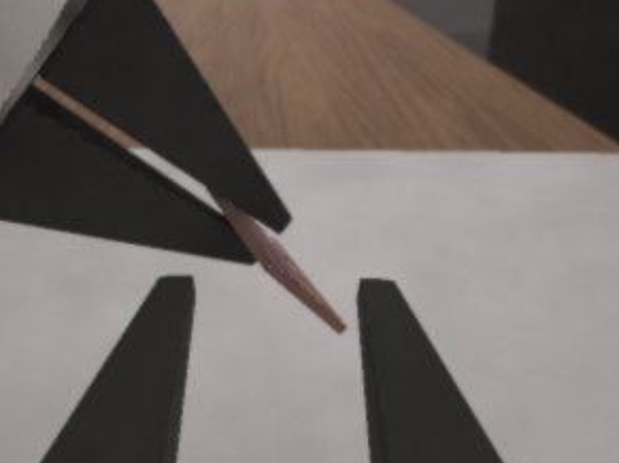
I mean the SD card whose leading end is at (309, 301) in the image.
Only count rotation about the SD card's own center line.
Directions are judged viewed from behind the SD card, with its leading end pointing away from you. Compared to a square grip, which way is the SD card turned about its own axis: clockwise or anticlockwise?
anticlockwise

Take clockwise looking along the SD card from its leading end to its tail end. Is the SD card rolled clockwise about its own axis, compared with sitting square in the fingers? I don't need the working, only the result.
yes

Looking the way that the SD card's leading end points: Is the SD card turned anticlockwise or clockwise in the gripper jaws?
anticlockwise
